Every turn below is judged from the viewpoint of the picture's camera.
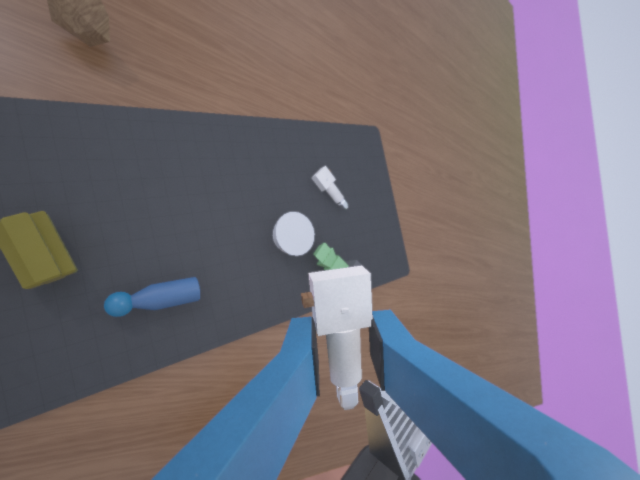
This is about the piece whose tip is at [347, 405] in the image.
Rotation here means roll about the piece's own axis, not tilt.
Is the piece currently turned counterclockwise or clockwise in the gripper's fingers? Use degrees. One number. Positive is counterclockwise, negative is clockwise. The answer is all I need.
9.8
